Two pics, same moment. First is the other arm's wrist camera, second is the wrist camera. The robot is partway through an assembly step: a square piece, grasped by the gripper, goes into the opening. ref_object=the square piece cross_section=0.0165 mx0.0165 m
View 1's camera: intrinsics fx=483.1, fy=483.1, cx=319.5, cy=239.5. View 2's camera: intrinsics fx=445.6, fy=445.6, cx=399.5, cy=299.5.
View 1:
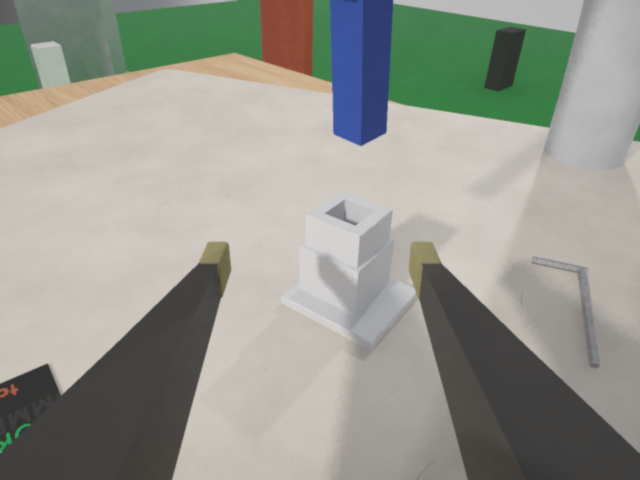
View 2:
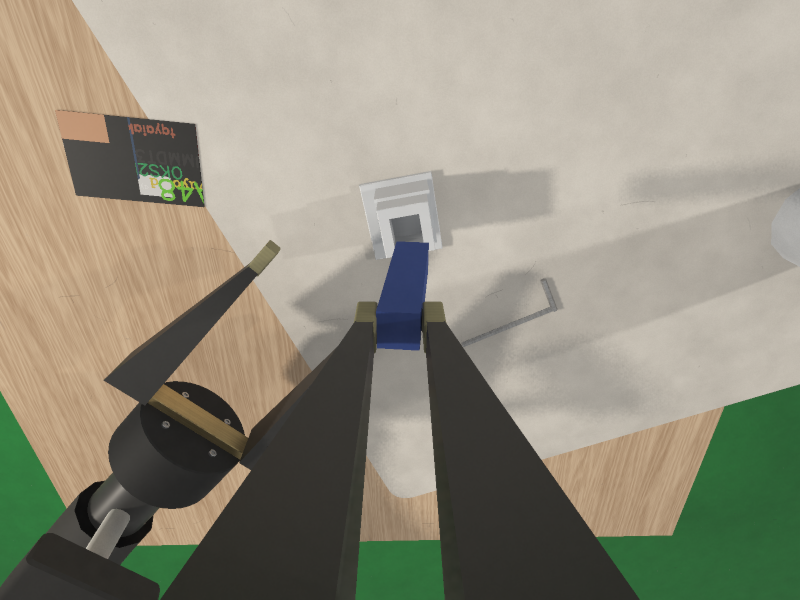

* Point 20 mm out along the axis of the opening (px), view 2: (407,242)
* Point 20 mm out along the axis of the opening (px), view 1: (352,174)

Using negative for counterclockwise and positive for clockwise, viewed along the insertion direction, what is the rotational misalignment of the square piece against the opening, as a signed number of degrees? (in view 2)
+10.3°

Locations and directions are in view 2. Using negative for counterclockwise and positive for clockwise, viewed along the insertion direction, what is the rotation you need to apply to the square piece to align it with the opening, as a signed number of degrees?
-10.3°
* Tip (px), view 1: (359,133)
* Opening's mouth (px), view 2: (406,230)

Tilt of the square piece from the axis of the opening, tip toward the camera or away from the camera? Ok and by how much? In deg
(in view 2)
Toward, 0.5°
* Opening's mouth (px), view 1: (349,211)
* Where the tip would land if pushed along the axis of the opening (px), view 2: (410,231)
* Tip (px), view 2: (412,257)
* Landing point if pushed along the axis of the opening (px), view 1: (354,210)
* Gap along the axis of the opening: 39.1 mm
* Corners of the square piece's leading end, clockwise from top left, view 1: (333,134), (358,122), (386,133), (360,146)
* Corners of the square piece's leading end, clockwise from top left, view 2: (396,241), (428,242), (428,272), (396,270)

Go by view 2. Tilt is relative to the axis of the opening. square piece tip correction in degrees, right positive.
-6.0

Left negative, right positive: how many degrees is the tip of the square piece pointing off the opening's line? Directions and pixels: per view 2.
6.0°

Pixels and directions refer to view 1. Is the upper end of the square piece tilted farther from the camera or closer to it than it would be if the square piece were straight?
closer

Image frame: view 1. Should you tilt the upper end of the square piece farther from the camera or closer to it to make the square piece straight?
farther

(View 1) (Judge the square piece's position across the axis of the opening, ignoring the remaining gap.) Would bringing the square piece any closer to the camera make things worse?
No
